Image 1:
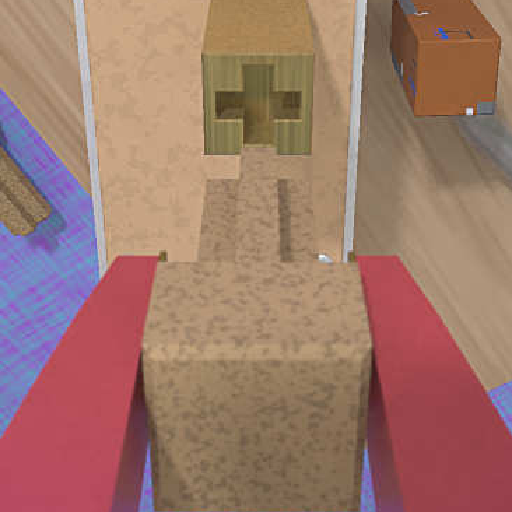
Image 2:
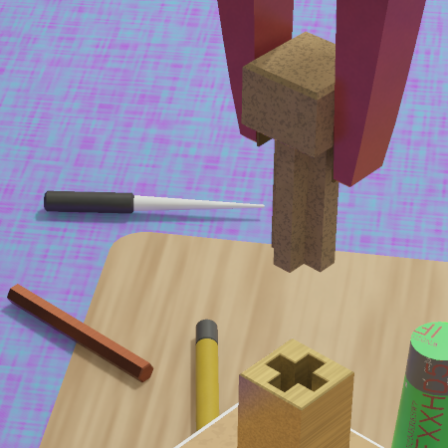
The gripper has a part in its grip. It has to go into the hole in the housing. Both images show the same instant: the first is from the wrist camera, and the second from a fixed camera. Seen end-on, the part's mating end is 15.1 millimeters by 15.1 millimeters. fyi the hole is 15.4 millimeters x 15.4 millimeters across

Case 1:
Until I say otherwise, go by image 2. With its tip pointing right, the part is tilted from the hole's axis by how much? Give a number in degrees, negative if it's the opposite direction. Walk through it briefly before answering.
Tip at (302, 257)
50 mm back along its center line: (310, 71)
If it were straight, that would be at (311, 72)
The difference has a component of 0.6 px left
At about 4.58 px/mm, that's 0.6 / 4.58 = 0.1 mm
Its tail end leans asin(0.1 / 50) = 0° that way
=> 0
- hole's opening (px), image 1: (258, 106)
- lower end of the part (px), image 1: (258, 192)
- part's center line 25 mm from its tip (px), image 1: (257, 284)
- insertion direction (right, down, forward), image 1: [0.00, -0.46, 0.89]
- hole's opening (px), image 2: (296, 372)
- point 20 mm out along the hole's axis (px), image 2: (299, 307)
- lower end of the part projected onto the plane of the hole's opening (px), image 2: (297, 372)
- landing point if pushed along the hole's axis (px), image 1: (258, 105)
